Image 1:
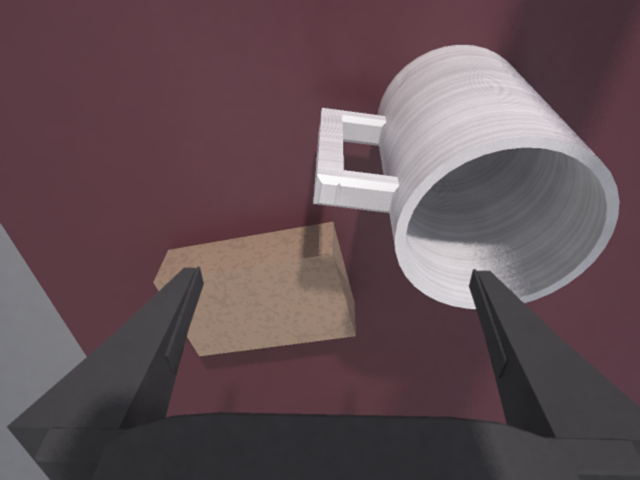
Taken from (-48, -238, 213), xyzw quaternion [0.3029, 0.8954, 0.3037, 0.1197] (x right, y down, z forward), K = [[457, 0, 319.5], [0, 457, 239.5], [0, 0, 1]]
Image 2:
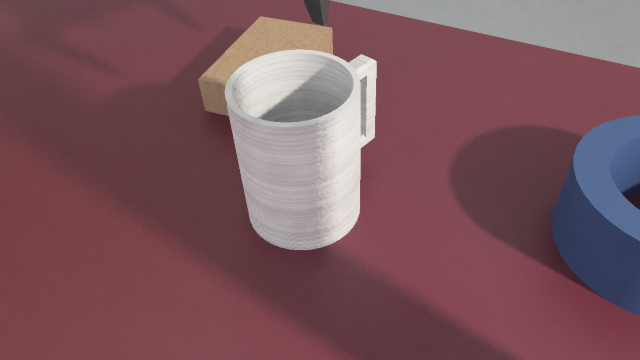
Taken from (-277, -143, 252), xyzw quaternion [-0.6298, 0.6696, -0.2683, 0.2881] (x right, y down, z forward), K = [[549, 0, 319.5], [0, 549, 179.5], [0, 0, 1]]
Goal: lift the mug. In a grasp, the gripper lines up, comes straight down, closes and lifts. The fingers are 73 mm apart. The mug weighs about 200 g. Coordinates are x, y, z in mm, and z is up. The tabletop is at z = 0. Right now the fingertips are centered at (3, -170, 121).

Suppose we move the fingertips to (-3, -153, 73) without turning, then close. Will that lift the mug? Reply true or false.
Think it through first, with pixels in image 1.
Open fingertips: (277, 208) and (477, 209)
Their height above the table: 73 mm
Way in: clear.
The fingers overlap it by 18 mm from their tips.
Width at the pads: 4 mm
Once gripped, the pads press on it about 5° from head-on.
Weight: about 200 g
Center of mass: (452, 158), 30 mm horizontally from the middle of where it's gripped
The pads can hold that.
Answer: true
